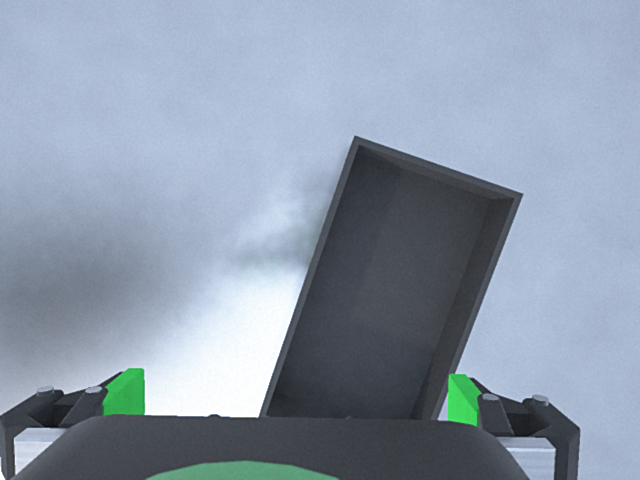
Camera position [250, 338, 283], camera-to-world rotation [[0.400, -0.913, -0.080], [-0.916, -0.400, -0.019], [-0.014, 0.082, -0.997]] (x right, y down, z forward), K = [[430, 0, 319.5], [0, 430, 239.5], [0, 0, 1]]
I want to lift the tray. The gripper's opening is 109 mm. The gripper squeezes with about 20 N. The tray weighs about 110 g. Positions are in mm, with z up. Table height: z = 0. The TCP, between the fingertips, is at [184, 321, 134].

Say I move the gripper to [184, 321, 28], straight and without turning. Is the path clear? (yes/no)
yes

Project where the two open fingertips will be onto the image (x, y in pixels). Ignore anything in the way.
[218, 315] and [398, 318]

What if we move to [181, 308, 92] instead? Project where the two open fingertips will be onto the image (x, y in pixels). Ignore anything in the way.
[208, 367] and [445, 372]

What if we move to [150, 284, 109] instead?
[220, 469] and [476, 474]

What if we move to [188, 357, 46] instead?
[154, 292] and [348, 295]

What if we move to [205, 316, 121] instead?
[191, 332] and [473, 337]

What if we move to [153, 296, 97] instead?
[205, 438] and [446, 443]

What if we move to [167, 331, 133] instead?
[105, 418] and [403, 424]

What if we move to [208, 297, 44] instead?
[267, 302] and [459, 305]
